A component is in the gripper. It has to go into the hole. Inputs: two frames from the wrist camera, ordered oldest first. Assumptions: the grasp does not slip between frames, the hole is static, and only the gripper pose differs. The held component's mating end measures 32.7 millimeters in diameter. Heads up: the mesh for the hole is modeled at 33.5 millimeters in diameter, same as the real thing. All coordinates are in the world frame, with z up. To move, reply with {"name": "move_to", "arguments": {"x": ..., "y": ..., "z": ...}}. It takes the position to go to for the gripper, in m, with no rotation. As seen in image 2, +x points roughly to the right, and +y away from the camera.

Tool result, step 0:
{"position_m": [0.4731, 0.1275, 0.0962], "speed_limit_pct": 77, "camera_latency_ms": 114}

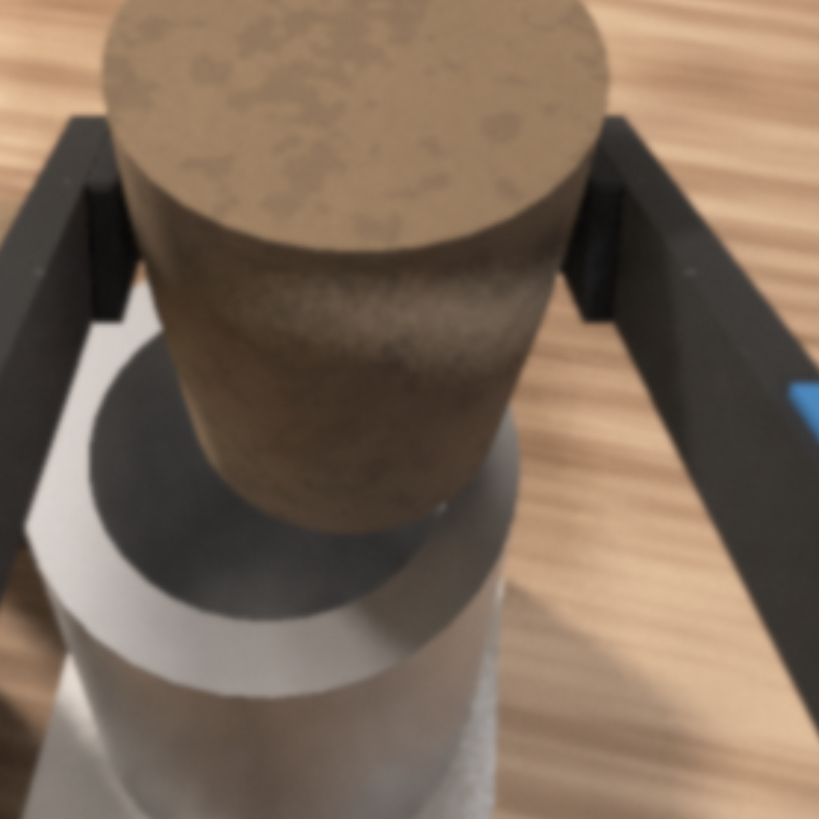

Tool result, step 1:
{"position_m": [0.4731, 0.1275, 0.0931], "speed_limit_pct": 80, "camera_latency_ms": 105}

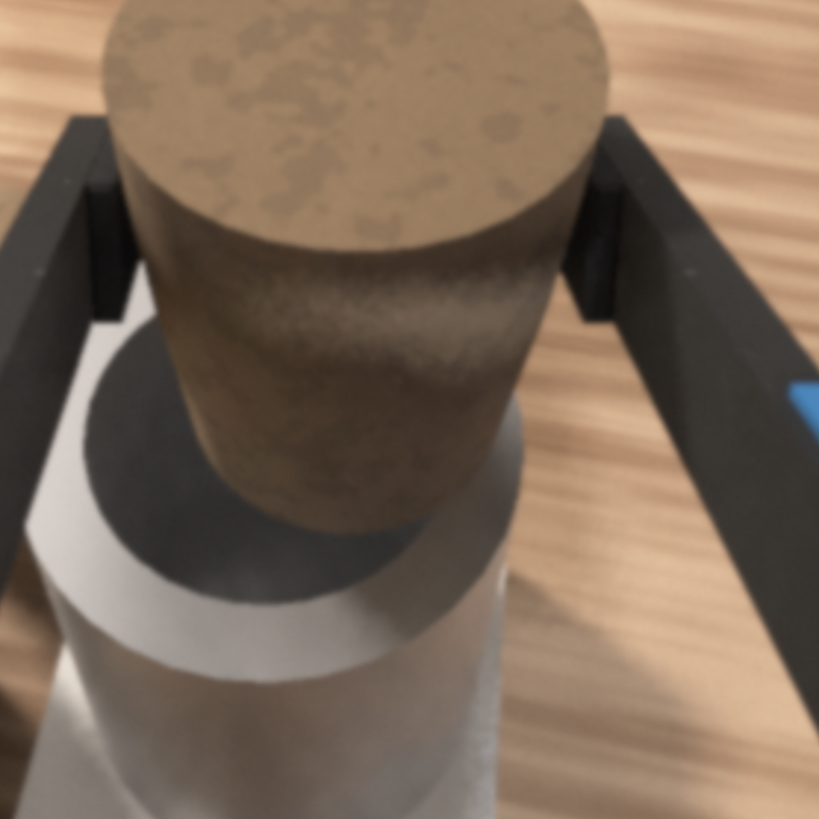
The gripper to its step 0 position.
{"name": "move_to", "arguments": {"x": 0.4731, "y": 0.1275, "z": 0.0962}}
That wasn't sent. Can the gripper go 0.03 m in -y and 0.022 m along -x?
{"name": "move_to", "arguments": {"x": 0.4511, "y": 0.0975, "z": 0.0931}}
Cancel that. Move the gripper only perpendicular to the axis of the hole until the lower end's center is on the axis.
{"name": "move_to", "arguments": {"x": 0.4659, "y": 0.1245, "z": 0.0931}}
